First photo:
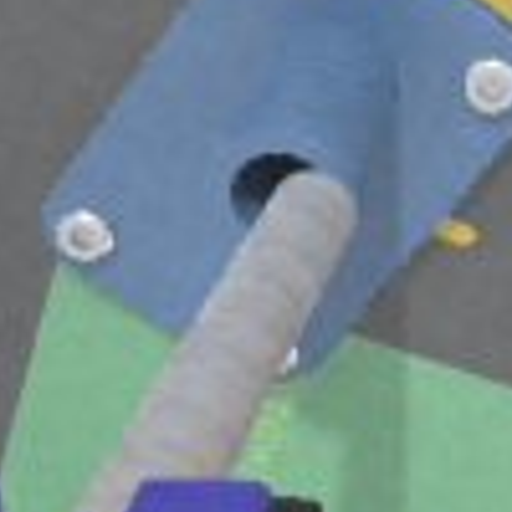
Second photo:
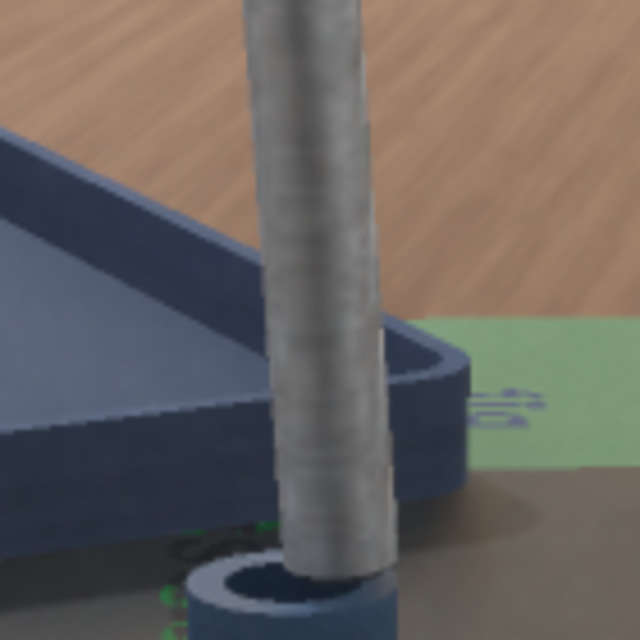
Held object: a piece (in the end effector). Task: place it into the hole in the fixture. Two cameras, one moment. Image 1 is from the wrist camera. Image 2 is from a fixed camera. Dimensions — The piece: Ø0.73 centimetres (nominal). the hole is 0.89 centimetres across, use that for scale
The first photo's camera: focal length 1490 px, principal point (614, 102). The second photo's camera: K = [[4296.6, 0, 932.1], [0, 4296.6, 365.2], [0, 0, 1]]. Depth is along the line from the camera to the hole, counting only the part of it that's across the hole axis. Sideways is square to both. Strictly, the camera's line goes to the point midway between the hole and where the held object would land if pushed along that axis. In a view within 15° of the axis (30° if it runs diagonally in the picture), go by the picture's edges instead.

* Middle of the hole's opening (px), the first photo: (281, 197)
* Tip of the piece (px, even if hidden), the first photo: (317, 204)
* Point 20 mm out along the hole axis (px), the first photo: (223, 323)
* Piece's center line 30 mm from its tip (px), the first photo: (200, 411)
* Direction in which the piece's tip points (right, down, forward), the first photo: [0.09, -0.42, 0.90]
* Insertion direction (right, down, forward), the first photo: [0.01, -0.42, 0.91]
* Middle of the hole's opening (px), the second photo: (292, 581)
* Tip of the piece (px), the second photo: (341, 571)
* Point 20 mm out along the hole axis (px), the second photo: (292, 280)
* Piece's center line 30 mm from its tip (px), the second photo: (310, 121)
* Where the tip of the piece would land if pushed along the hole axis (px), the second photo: (341, 577)
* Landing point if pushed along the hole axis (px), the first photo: (318, 202)

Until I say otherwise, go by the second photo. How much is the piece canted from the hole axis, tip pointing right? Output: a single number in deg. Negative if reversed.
+4

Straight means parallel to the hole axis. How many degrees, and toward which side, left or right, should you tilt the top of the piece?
4 degrees, right

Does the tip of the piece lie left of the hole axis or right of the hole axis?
Right

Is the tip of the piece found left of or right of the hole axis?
Right

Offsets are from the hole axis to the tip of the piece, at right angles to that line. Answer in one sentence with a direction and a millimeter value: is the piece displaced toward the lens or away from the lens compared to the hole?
It is displaced 1 mm away from the lens.

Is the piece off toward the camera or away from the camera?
away from the camera

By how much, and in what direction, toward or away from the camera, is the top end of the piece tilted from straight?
2° toward the camera

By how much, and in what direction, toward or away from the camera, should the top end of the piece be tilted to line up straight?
2° away from the camera
